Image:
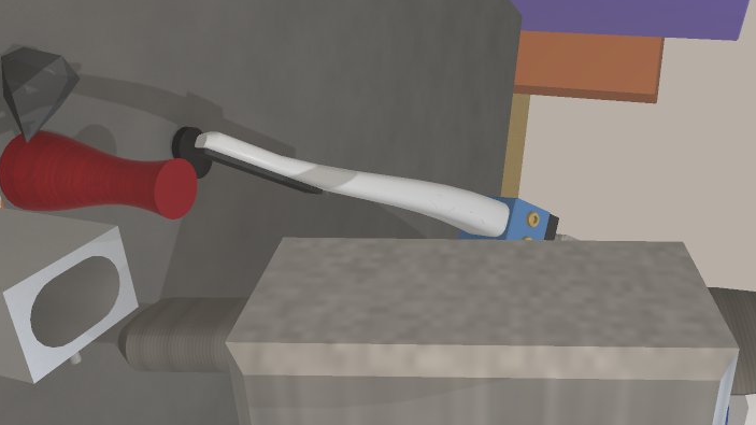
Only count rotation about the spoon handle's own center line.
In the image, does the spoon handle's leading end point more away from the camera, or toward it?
away
